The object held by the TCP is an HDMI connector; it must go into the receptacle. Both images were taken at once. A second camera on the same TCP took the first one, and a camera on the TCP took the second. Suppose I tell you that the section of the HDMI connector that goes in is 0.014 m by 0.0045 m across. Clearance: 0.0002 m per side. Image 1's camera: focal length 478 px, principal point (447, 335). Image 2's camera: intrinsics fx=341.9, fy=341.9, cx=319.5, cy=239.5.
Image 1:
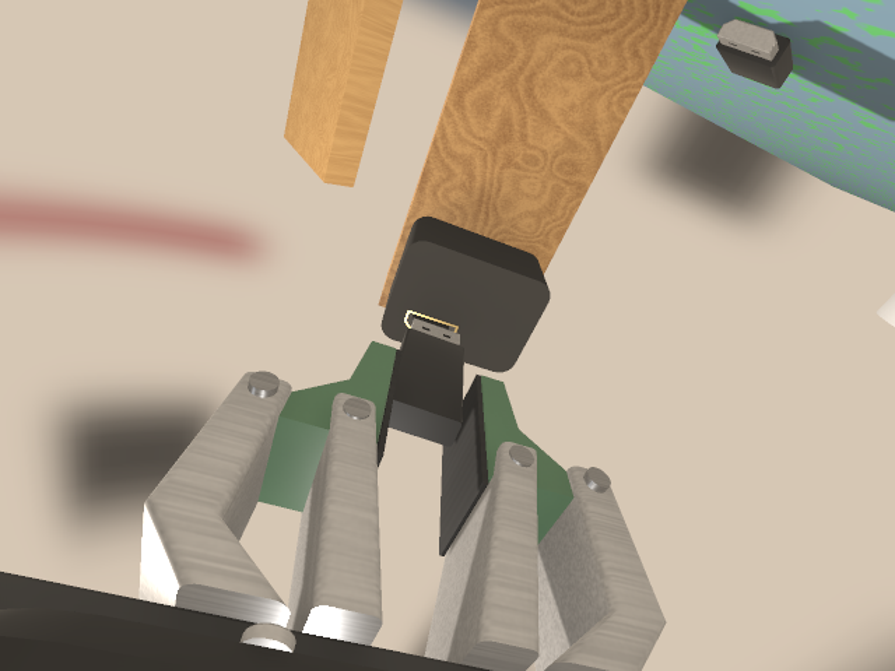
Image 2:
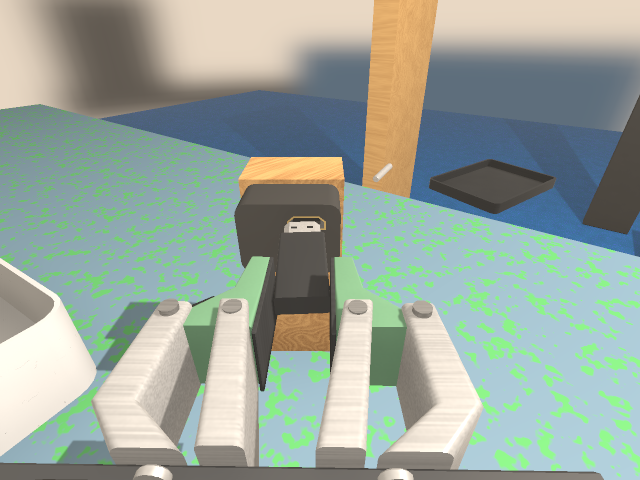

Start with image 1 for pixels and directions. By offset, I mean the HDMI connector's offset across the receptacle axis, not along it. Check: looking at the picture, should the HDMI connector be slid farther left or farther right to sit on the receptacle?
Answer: Farther left
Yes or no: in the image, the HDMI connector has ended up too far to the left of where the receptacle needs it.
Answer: No
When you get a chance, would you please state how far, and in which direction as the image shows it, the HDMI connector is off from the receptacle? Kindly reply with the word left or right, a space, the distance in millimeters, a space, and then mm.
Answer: right 1.5 mm
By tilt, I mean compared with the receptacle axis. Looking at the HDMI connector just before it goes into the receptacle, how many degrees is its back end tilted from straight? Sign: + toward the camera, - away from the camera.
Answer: +5°
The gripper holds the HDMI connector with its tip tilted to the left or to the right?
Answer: The tip is tilted to the right.
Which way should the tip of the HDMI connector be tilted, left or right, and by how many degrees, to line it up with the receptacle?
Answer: Left, 2 degrees
